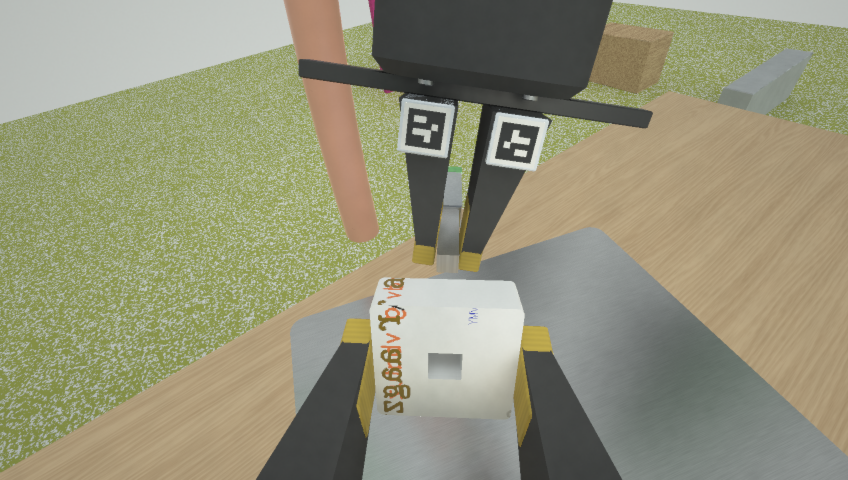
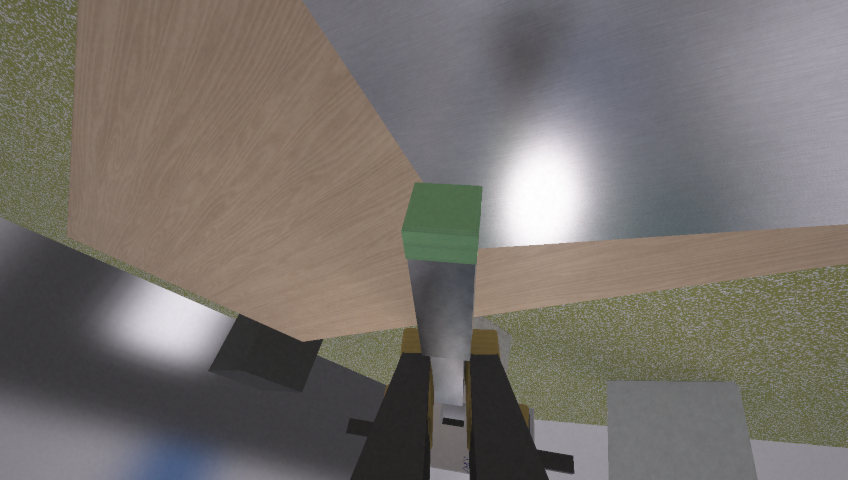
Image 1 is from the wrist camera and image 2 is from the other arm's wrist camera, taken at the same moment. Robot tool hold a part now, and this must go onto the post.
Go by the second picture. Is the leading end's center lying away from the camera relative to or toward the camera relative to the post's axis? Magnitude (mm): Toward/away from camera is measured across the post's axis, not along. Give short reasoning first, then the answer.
The second picture: leading end at (452, 413), post at (450, 390)
The first picture: leading end at (445, 333), post at (447, 264)
Let g be the gap along the axis, d the offset away from the second picture's camera, and s the offset to the right in the second picture
s ≈ 0.5 mm
In the second picture it looks 8.4 mm out along the axis: 0.35 g - 0.94 d = 8.4
In the first picture it looks 23.1 mm out along the axis: 0.61 g + 0.78 d + 0.13 s = 23.1
Solving: g = 33.3 mm, d = 3.5 mm
=> Away, 3.5 mm

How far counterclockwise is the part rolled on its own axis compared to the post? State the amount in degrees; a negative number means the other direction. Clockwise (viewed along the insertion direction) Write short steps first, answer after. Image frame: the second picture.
Across its leading end, its midline runs from (402, 405) to (505, 421)
Matched to the post, that would run from (401, 406) to (505, 420)
So it's rolled about 1° counterclockwise
=> 1

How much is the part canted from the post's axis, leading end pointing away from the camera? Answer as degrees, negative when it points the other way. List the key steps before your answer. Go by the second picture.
Leading end at (452, 413)
10 mm back along its center line: (452, 424)
If it were straight, that would be at (452, 421)
The difference has a component of 4.0 px toward the camera
At about 2.51 px/mm, that's 4.0 / 2.51 = 1.6 mm
Its tail end leans asin(1.6 / 10) = 9° that way, so its leading end points away from the camera
=> 9

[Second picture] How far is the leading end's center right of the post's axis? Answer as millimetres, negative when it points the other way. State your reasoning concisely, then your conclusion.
Leading end at (452, 413), post at (450, 390)
Gap along the axis ≈ 33.1 mm
Pushed straight on, it lands at (451, 380)
Its miss has a component of 1.4 px right
Scale that way ≈ 2.96 px/mm
Offset = 1.4 / 2.96 = 0.5 mm
=> 0.5
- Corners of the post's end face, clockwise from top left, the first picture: (436, 254), (459, 255), (458, 273), (436, 272)
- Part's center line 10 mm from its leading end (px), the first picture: (444, 355)
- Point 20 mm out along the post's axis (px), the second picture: (451, 411)
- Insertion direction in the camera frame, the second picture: [-0.06, -0.67, -0.74]
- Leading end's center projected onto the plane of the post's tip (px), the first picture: (447, 270)
